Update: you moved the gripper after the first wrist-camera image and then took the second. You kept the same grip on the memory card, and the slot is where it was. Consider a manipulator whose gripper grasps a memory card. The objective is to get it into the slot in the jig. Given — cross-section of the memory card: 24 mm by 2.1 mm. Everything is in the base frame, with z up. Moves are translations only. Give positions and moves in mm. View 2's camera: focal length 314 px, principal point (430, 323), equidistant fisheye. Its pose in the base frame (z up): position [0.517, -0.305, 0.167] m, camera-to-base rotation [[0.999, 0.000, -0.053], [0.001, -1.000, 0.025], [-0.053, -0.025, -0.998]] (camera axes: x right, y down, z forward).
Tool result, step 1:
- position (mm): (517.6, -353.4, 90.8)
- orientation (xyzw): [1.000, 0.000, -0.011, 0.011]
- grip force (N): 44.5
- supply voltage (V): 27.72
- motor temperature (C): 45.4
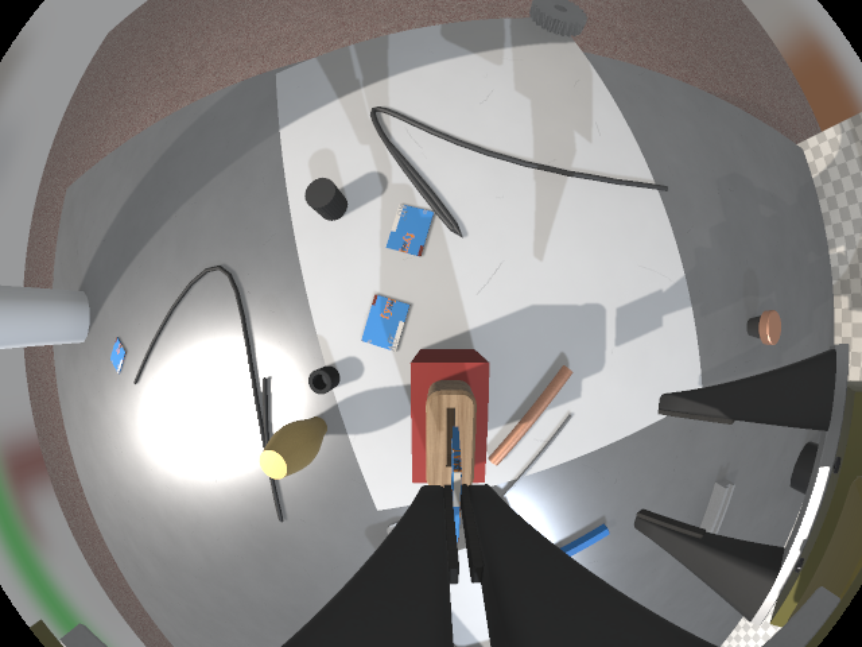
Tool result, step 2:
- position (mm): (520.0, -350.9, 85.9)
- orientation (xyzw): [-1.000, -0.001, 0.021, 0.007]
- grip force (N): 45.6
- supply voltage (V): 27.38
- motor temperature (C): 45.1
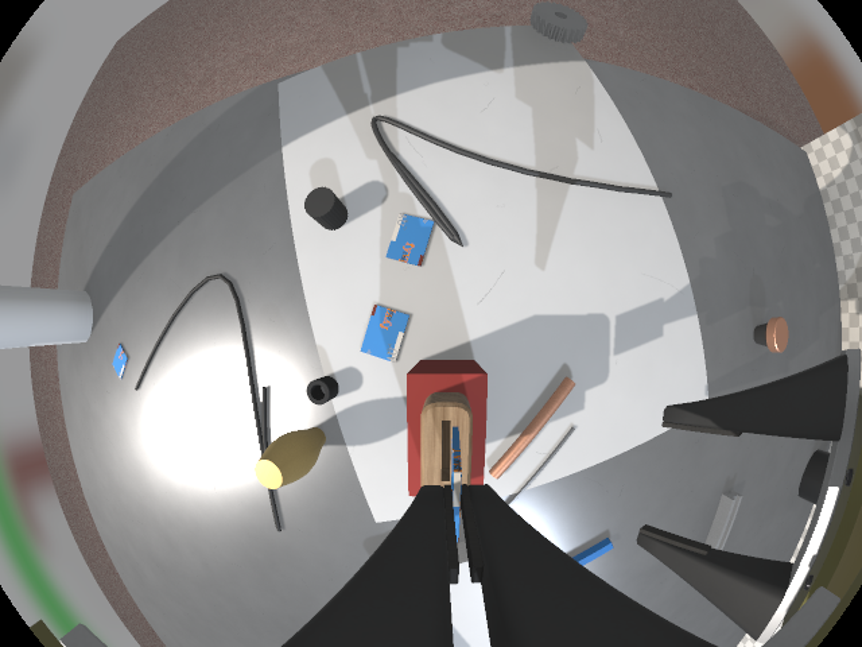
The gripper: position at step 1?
(517.6, -353.4, 90.8)
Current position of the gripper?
(520.0, -350.9, 85.9)
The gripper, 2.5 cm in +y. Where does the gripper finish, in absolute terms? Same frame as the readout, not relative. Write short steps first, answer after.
Now at (520.0, -350.9, 85.9)
Move by (0.0, 25.0, 0.0)
x: 520.0 + 0.0 = 520.0
y: -350.9 + 25.0 = -325.9
z: 85.9 + 0.0 = 85.9
=> (520.0, -325.9, 85.9)
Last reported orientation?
[-1.000, -0.001, 0.021, 0.007]
